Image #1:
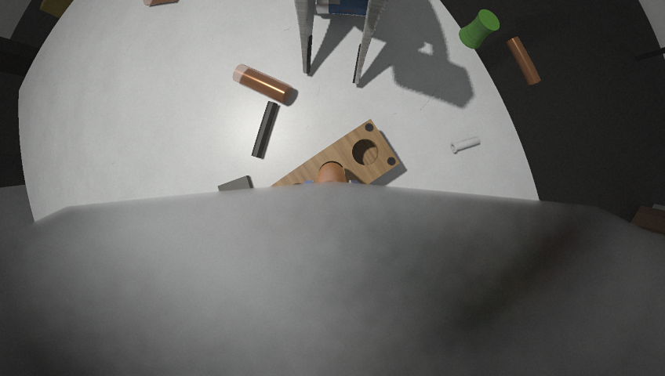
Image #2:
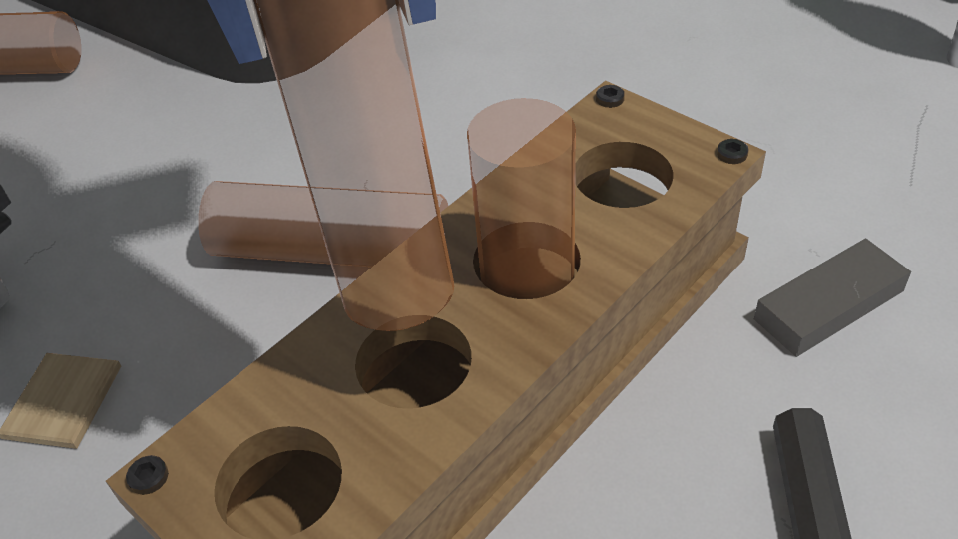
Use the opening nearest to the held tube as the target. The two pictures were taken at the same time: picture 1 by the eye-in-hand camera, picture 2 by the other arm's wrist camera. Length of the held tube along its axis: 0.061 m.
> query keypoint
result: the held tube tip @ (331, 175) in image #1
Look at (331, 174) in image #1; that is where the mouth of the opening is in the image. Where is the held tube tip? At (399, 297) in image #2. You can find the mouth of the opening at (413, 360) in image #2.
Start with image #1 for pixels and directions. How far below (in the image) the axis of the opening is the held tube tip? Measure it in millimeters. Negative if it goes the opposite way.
0.0
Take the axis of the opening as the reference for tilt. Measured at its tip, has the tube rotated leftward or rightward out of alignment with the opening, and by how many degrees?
Leftward, 1.7°
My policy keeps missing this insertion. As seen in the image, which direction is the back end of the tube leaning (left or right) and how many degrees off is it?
Right, 1.7 degrees
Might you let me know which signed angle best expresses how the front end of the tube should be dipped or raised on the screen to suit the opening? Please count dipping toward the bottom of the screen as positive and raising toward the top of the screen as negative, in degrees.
+9.6°
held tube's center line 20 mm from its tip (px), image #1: (331, 181)
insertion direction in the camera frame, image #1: [0.03, -0.09, 1.00]
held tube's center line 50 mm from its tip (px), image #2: (335, 33)
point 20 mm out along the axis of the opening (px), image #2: (400, 290)
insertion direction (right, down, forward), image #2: [0.07, 0.68, 0.73]
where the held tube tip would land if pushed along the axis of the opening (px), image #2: (412, 360)
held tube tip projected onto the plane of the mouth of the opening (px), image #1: (332, 174)
